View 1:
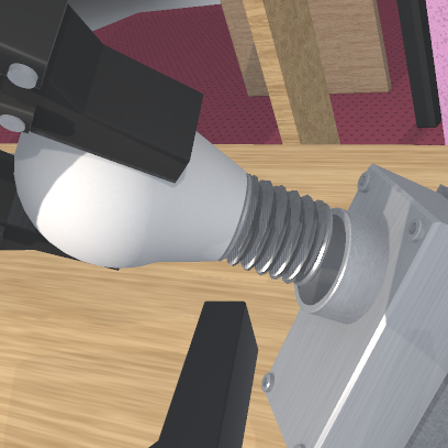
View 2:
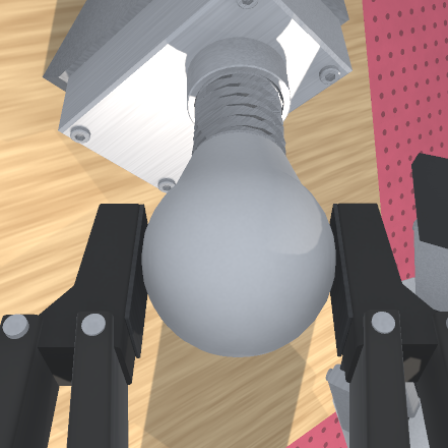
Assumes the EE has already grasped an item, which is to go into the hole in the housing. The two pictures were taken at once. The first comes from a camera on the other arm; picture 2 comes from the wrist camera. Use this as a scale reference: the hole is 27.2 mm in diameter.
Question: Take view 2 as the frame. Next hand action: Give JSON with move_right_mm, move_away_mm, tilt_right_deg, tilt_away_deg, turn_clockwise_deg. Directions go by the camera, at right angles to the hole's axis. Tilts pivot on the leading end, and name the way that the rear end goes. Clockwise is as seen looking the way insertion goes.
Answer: {"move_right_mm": 0.0, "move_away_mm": 3.9, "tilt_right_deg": 3, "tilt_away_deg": 2, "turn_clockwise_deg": 0}
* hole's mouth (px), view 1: (320, 259)
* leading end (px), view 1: (313, 245)
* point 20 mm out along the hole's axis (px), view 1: (256, 238)
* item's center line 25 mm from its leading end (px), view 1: (231, 216)
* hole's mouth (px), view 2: (239, 106)
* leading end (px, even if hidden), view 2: (238, 102)
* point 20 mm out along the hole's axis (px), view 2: (242, 155)
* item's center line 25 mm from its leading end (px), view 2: (239, 164)
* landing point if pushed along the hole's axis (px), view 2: (238, 97)
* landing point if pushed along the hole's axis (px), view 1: (321, 247)
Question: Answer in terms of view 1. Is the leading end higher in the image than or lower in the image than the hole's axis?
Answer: higher
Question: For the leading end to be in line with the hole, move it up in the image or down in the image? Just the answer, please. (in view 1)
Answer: down
